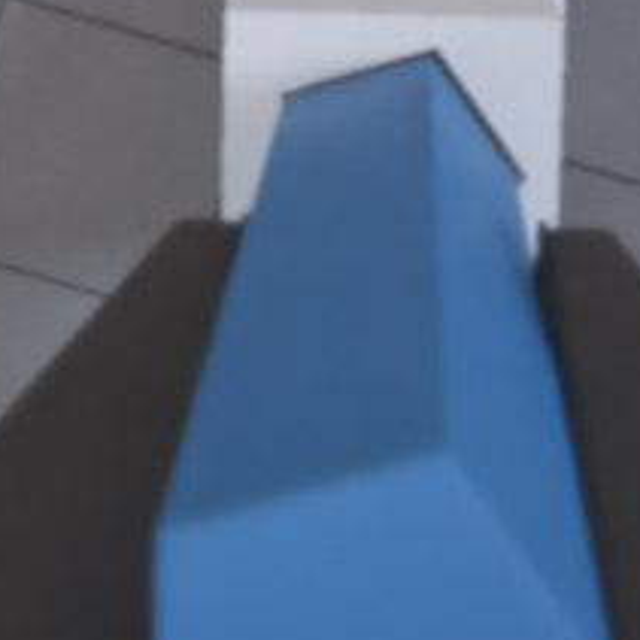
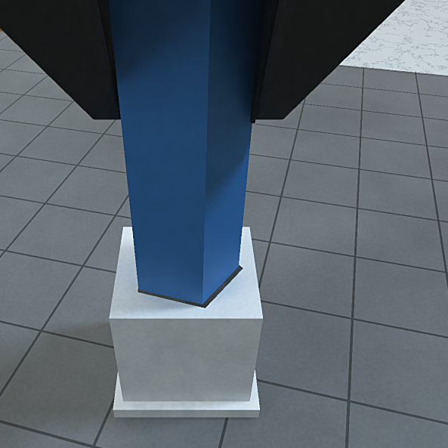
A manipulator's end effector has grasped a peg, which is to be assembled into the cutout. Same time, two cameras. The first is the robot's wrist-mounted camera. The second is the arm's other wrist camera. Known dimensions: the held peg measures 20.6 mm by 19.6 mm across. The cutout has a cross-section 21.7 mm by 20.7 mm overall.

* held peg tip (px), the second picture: (184,268)
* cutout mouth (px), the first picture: (390,174)
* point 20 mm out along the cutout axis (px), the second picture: (185,183)
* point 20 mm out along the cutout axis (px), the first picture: (388,236)
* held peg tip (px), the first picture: (386,176)
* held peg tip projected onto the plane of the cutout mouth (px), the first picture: (386,175)
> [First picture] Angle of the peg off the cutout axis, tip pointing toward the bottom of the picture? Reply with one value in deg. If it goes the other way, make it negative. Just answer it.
-0.1
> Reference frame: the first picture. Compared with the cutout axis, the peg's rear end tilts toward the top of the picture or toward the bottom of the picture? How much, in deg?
down, 0.1°
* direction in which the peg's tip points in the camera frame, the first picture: [-0.01, -0.11, 0.99]
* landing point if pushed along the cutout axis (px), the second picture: (184,268)
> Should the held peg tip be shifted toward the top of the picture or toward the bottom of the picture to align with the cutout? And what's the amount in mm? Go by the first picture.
up, 0.1 mm
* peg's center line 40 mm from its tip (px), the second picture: (182,63)
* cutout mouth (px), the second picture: (186,268)
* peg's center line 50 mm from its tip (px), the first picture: (377,369)
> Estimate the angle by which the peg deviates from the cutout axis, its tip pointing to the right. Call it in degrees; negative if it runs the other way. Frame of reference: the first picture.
0.1
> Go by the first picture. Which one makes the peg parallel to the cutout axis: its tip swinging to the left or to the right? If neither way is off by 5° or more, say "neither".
neither
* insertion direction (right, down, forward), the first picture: [-0.02, -0.11, 0.99]
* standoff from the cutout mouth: 0.2 mm
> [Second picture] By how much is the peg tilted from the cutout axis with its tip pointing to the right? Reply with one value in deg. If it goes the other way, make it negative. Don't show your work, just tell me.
0.1
